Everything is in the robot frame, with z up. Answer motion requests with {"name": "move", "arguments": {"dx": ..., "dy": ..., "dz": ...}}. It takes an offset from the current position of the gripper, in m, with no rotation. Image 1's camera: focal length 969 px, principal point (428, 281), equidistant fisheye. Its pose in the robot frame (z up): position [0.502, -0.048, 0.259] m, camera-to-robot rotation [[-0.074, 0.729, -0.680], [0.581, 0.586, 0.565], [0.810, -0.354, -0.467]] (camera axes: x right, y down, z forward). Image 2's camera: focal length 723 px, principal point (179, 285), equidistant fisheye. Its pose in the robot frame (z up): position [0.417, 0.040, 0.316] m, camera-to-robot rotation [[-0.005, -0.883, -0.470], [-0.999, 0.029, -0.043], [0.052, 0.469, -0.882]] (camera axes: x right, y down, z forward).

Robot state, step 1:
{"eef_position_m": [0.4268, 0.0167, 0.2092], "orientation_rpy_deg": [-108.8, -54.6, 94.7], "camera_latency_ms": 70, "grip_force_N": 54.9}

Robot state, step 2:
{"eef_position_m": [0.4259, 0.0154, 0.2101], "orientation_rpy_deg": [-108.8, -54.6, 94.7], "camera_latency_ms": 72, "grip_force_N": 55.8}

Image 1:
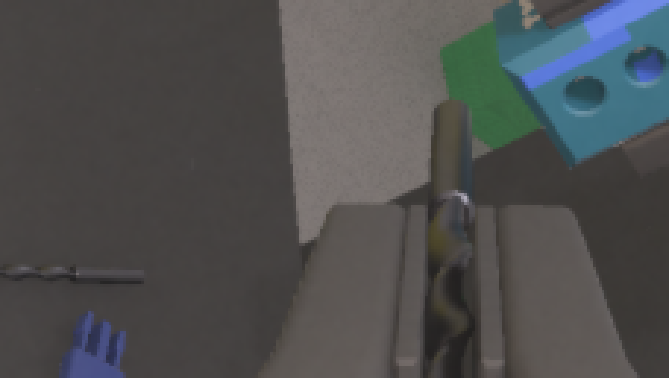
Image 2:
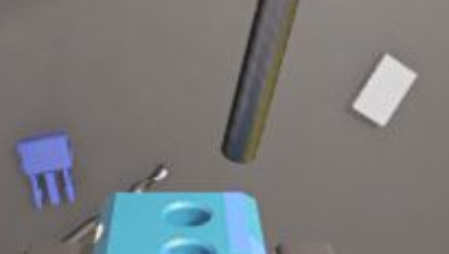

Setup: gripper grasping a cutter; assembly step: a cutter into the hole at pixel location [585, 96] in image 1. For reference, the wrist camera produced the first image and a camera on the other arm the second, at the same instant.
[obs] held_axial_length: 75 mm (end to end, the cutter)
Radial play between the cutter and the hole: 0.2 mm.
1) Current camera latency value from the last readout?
72 ms
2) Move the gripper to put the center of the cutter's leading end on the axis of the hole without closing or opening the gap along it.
{"name": "move", "arguments": {"dx": -0.0019, "dy": 0.0095, "dz": 0.0189}}
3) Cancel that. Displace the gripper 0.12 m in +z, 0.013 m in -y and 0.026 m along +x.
{"name": "move", "arguments": {"dx": 0.0260, "dy": -0.0130, "dz": 0.1200}}
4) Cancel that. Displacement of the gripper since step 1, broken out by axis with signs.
[-0.0009, -0.0013, 0.0009]
